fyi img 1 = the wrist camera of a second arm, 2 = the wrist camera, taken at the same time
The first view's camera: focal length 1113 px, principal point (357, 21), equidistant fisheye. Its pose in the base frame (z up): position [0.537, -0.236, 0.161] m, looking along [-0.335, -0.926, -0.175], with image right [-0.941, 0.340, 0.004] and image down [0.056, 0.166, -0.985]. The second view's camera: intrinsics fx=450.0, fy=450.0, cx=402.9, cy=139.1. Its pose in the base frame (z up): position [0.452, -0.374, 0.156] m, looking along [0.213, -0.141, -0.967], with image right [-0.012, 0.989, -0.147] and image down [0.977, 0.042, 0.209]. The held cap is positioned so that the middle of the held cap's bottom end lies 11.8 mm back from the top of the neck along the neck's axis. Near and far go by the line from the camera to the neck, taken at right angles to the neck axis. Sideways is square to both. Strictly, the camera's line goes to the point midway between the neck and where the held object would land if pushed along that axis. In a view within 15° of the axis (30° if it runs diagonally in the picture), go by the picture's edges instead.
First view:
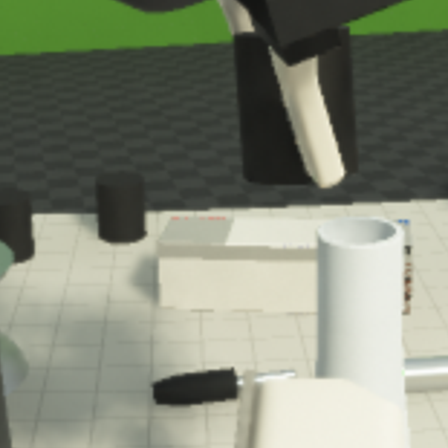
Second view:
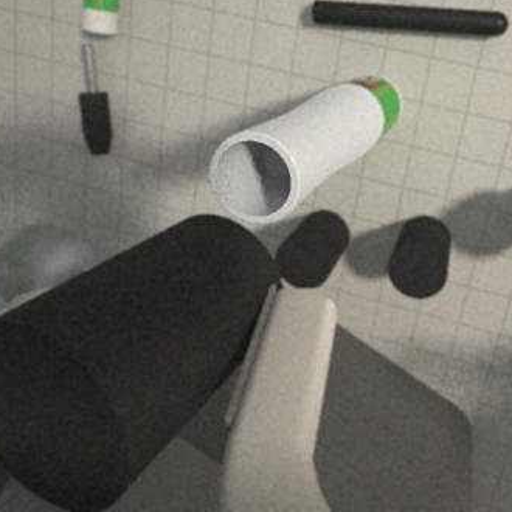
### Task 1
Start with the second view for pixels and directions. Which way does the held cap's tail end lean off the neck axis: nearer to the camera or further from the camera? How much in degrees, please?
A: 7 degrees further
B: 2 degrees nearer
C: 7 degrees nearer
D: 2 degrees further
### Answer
A
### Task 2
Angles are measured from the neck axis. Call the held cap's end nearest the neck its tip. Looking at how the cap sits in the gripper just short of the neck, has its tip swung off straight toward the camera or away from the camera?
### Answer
Its tip has swung 7° toward the camera.
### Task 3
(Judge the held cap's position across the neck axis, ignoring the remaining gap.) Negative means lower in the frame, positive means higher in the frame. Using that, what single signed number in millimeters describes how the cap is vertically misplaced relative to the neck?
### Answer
-9 mm
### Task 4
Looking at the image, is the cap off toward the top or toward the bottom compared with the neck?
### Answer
It's off toward the bottom of the image.
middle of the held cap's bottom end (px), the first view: (301, 174)
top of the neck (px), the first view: (360, 230)
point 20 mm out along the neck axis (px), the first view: (360, 120)
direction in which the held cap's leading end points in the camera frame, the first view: [0.06, 1.00, 0.05]
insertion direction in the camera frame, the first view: [0.00, 0.98, 0.18]
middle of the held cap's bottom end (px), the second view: (222, 279)
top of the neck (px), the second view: (253, 179)
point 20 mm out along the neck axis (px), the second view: (172, 230)
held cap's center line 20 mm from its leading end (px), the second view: (85, 385)
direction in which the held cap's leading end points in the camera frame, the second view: [0.29, -0.22, 0.93]
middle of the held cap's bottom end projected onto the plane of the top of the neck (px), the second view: (260, 242)
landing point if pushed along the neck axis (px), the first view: (302, 238)
